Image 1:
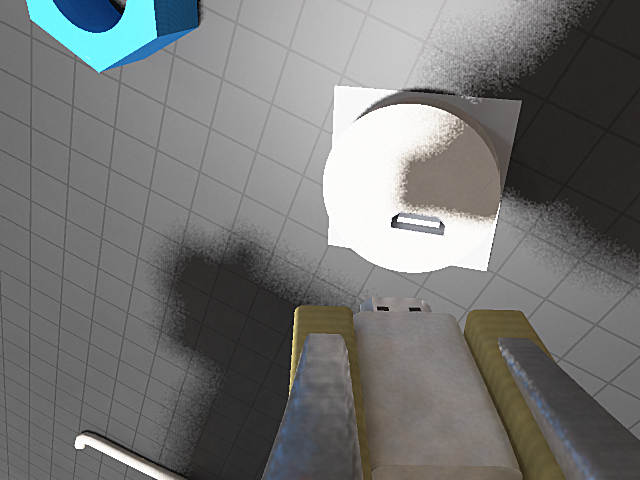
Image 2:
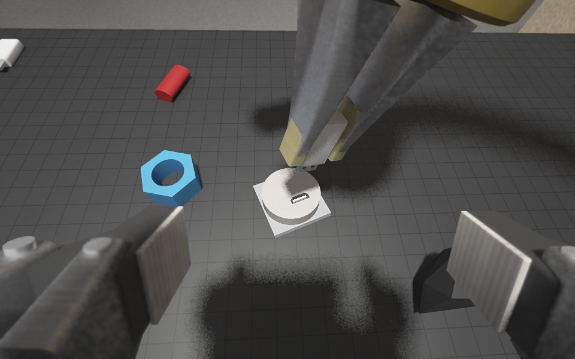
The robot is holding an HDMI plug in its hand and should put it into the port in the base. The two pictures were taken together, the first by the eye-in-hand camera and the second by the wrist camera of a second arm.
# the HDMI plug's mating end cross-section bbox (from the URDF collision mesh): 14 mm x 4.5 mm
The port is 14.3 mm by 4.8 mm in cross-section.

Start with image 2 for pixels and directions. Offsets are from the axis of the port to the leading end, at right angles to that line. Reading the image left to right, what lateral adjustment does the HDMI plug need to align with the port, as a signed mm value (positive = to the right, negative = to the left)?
-1.8 mm
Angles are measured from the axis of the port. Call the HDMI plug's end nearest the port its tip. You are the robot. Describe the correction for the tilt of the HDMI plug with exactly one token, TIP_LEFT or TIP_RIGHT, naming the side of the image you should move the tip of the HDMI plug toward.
TIP_RIGHT
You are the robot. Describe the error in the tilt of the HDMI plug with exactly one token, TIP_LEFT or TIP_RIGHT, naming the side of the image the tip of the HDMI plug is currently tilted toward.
TIP_LEFT
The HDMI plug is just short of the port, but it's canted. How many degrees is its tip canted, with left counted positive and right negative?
+16°
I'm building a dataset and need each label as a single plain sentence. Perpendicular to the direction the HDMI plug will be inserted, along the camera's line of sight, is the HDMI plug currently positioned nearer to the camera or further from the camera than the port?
It is positioned nearer to the camera.
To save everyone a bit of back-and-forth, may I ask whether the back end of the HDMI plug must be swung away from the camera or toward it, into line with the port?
Toward
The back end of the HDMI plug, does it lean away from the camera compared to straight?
Yes
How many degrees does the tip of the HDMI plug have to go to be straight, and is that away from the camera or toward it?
9°, away from the camera
